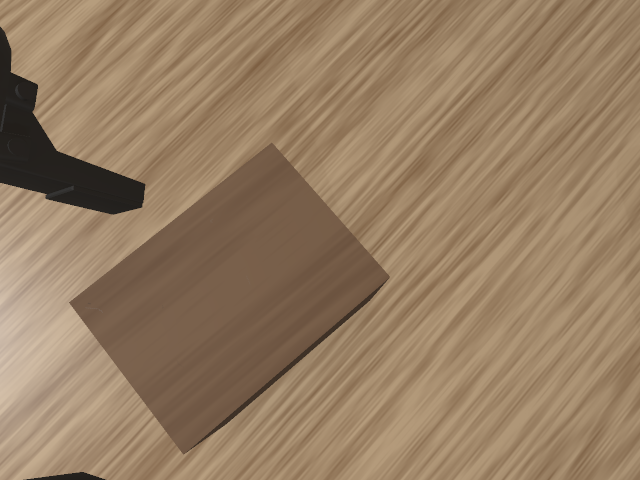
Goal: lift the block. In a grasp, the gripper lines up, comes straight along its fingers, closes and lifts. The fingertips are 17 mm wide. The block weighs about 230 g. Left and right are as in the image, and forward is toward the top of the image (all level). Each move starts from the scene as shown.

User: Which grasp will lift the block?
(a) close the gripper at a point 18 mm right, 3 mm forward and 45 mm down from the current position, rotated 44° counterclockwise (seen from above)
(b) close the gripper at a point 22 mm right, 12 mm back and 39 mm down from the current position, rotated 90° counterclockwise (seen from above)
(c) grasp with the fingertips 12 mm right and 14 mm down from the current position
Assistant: (a)
